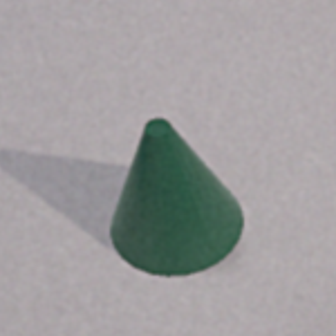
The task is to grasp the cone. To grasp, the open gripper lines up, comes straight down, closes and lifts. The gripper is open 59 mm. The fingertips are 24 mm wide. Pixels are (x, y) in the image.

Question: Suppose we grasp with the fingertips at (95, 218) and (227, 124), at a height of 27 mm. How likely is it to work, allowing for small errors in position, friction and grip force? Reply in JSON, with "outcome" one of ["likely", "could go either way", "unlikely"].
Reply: {"outcome": "likely"}
